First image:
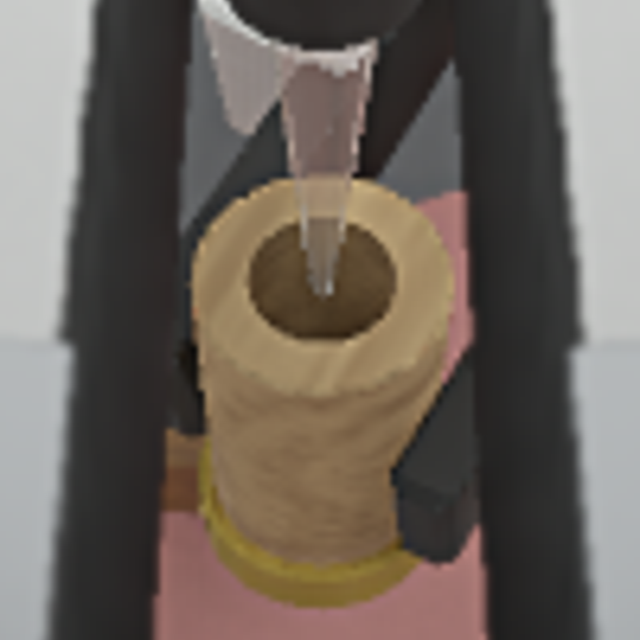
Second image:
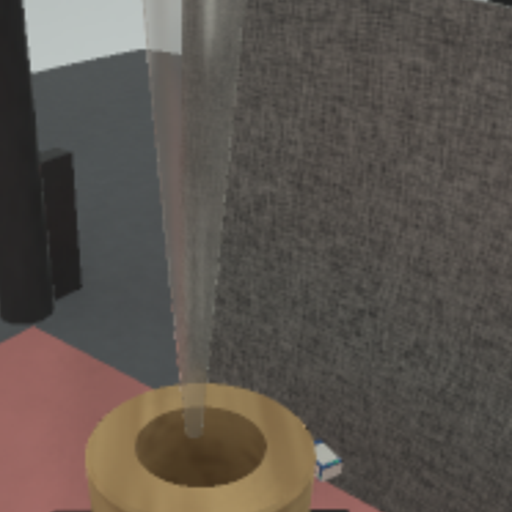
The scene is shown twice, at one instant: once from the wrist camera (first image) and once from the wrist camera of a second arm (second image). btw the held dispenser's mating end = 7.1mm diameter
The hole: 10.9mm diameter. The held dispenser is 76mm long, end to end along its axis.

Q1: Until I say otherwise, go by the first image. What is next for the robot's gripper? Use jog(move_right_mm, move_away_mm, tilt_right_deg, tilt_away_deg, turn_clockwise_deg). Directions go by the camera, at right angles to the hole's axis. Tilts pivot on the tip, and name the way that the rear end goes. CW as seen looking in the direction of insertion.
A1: jog(0.0, 1.1, 0, 0, 0)
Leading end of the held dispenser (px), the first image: (322,289)
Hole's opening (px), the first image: (322,279)
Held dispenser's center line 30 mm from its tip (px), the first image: (323,62)
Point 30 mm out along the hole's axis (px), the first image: (323,53)
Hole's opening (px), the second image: (200,444)
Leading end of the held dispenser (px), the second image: (193,432)
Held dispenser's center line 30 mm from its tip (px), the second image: (193,63)
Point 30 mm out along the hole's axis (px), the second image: (202,73)
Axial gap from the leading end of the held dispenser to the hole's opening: 0.5 mm
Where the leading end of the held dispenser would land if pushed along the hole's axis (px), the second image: (193,437)
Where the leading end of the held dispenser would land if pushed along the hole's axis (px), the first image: (322,292)
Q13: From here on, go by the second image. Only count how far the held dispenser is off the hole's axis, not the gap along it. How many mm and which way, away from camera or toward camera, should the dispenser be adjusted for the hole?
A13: 0.9 mm toward the camera.
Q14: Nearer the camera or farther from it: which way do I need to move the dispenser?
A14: Nearer the camera.
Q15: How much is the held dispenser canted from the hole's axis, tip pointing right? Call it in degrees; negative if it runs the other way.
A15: 0.0
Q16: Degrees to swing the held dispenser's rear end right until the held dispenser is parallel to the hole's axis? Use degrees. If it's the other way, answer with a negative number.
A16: 0.0
